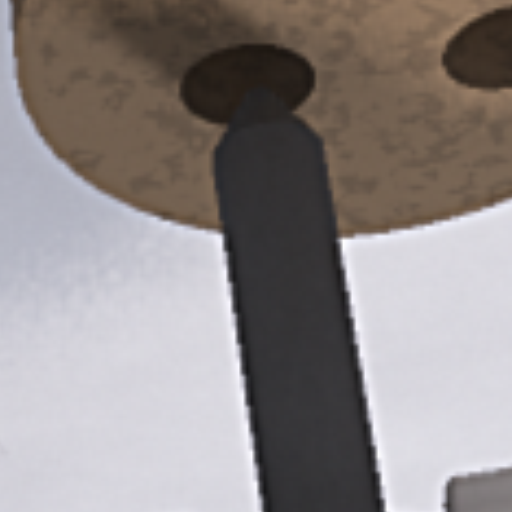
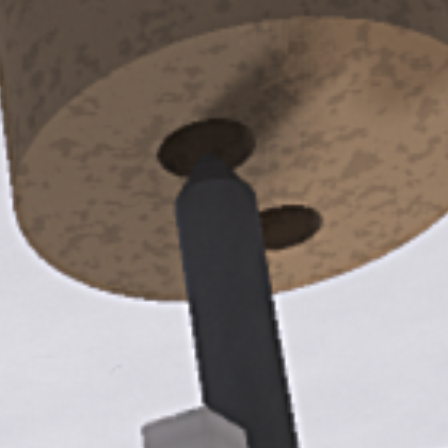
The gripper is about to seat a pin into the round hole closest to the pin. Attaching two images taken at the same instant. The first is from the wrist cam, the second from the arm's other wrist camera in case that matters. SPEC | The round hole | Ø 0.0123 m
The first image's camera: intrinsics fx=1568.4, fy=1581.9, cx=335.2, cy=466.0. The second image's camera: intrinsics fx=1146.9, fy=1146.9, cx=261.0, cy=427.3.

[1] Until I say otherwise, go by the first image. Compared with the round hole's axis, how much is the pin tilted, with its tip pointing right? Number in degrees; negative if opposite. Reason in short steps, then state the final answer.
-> Tip at [258, 94]
30 mm back along its center line: [307, 407]
If it were straight, that would be at [303, 402]
The difference has a component of 3.5 px right
At about 12.11 px/mm, that's 3.5 / 12.11 = 0.3 mm
Its back end leans asin(0.3 / 30) = 1° that way, so its tip points left
=> -1
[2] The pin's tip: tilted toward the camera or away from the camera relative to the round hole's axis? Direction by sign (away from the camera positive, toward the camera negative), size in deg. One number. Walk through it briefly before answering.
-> If it were straight, the pin would be seen about 55° from end-on
It's seen about 58° from end-on
Its back end leans 58 - 55 = 3° away from the camera, so its tip points toward the camera
=> -3
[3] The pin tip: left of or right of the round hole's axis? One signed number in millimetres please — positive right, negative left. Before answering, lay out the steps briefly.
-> Tip at [258, 94], round hole at [247, 86]
Gap along the axis ≈ 0.6 mm
Pushed straight in, it lands at [257, 88]
Its miss has a component of 9.3 px right
Scale that way ≈ 11.22 px/mm
Offset = 9.3 / 11.22 = 0.8 mm
=> 0.8
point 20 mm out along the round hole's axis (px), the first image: [276, 286]
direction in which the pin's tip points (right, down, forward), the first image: [-0.15, -0.93, 0.32]
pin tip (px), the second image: [208, 158]
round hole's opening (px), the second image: [207, 149]
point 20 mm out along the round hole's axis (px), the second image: [236, 294]
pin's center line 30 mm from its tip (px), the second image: [244, 385]
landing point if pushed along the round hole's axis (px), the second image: [207, 154]
